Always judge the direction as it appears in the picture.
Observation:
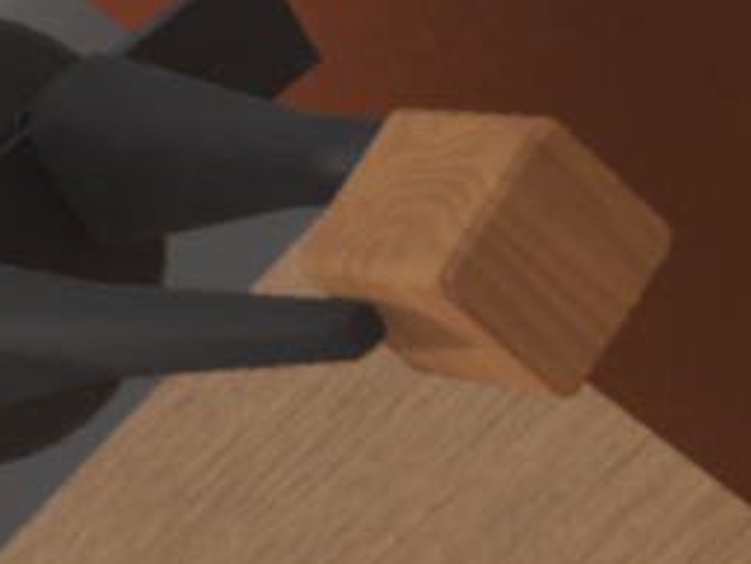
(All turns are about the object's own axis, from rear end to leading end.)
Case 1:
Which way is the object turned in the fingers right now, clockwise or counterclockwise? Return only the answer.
counterclockwise
